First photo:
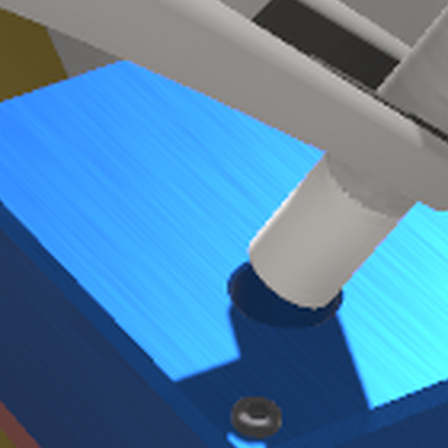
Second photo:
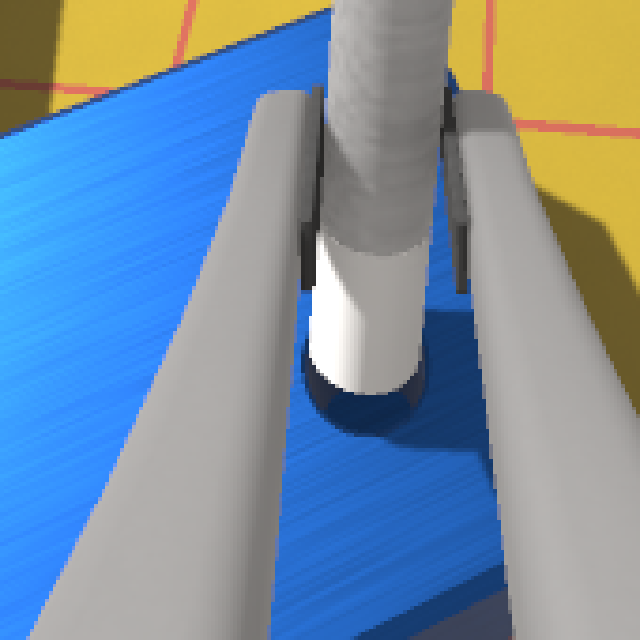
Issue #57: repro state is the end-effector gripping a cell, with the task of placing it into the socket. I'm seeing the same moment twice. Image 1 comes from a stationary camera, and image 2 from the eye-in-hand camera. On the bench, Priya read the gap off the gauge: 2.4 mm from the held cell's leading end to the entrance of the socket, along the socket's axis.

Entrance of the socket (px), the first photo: [284, 291]
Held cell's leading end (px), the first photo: [288, 273]
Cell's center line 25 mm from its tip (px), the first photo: [420, 119]
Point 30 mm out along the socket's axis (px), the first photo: [304, 72]
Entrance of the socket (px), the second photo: [365, 362]
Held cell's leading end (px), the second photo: [364, 351]
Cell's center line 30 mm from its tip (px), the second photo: [386, 76]
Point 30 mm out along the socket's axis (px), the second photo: [359, 237]
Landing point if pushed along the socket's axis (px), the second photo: [364, 359]
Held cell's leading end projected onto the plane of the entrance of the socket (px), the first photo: [287, 290]
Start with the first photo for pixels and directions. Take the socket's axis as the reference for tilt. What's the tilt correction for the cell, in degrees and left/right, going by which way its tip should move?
28° right
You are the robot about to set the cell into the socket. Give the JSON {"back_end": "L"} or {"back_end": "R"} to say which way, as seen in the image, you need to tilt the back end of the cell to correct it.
{"back_end": "L"}
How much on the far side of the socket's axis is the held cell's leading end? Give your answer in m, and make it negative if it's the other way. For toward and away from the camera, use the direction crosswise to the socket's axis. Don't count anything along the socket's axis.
+0.0002
